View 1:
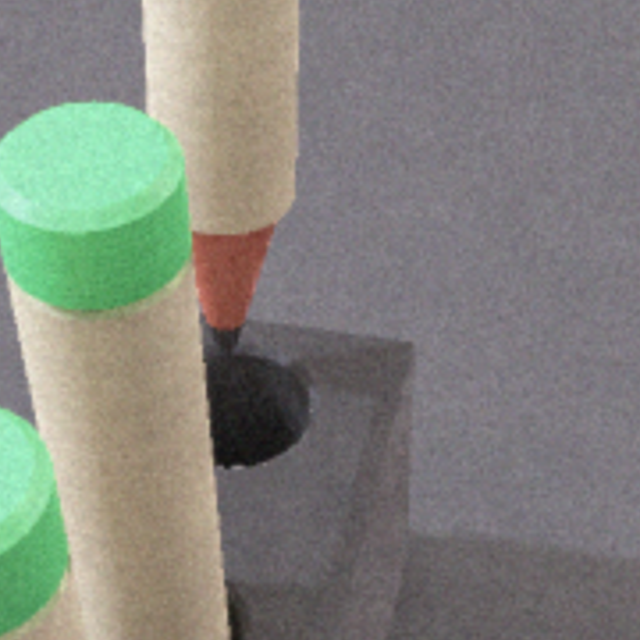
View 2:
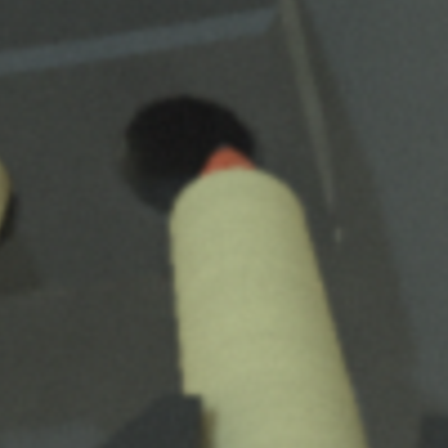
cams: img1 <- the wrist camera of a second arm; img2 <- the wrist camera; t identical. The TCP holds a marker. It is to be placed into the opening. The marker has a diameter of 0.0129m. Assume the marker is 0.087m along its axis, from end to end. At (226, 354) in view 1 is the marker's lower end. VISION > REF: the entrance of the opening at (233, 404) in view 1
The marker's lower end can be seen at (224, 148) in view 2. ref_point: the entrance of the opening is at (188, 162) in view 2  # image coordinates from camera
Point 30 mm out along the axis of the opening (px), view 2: (174, 289)
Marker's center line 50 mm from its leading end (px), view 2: (267, 394)
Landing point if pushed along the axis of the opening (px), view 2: (225, 141)
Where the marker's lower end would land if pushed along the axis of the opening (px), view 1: (227, 368)

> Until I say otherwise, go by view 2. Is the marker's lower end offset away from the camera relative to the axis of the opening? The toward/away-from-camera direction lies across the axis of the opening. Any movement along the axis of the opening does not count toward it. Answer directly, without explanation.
No

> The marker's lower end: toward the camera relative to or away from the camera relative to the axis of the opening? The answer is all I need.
Toward

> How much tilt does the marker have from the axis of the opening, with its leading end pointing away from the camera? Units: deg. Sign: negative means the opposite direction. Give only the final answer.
0

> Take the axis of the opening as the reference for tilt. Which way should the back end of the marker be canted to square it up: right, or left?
It should be canted left.

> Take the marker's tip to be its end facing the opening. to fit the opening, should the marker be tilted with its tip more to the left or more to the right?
right

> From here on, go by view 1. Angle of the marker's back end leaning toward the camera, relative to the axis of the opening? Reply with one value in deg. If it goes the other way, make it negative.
-4

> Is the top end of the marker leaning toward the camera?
No
